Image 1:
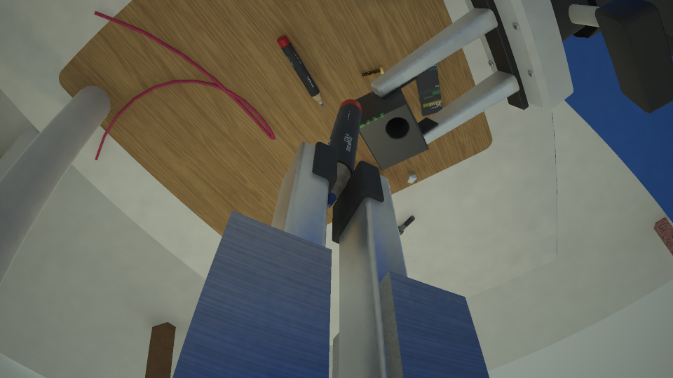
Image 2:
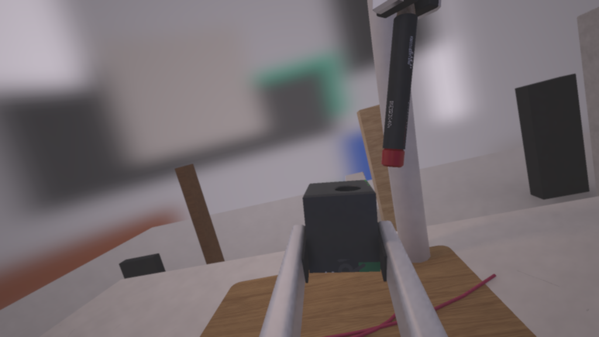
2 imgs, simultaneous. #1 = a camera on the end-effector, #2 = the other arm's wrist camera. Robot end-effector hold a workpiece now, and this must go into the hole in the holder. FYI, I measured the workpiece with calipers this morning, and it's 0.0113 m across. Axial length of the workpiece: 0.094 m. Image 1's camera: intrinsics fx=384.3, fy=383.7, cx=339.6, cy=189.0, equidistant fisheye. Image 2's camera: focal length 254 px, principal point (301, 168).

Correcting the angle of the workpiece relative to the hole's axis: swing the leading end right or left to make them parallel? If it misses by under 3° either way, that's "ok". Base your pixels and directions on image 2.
right
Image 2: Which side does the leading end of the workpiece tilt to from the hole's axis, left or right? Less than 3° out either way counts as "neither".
left
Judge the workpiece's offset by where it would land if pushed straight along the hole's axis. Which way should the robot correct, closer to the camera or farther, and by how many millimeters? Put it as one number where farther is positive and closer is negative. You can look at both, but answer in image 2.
-19.0 mm
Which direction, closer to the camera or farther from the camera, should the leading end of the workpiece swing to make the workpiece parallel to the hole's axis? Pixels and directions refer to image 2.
farther
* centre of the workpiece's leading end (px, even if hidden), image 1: (350, 109)
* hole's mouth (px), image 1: (397, 128)
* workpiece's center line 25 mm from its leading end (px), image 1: (347, 125)
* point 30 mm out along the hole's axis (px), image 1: (406, 156)
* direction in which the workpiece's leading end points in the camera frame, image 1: [0.09, -0.48, 0.87]
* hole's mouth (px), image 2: (347, 188)
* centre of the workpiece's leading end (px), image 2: (392, 166)
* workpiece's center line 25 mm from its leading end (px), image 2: (396, 118)
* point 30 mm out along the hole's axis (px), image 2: (343, 125)
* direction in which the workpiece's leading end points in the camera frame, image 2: [-0.06, 0.99, 0.10]
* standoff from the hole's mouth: 6.6 mm
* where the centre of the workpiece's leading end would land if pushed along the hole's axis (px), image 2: (392, 178)
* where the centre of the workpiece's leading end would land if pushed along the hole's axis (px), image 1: (350, 104)
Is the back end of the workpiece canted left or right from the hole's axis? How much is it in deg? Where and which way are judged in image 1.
4° left
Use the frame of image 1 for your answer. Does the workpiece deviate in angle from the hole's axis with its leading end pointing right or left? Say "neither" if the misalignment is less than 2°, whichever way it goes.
right
